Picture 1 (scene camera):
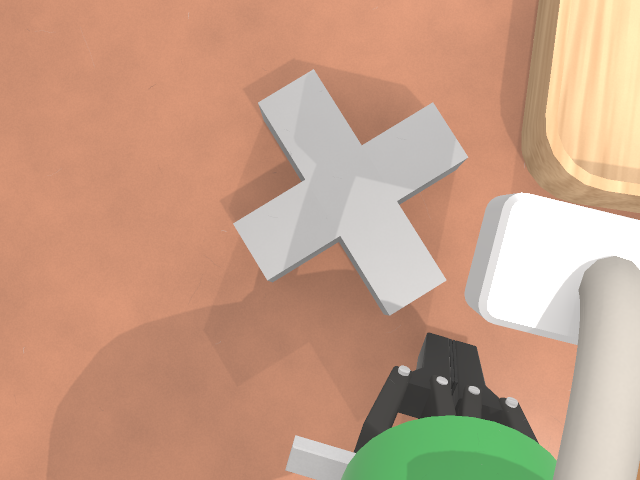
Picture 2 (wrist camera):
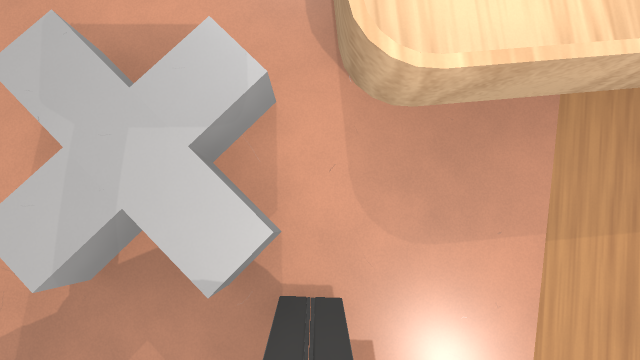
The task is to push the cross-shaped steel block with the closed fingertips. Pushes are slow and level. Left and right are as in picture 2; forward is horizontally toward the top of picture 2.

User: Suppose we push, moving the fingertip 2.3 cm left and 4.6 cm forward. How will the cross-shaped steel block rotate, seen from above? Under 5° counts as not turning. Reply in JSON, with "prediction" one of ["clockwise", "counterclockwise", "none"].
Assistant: {"prediction": "counterclockwise"}
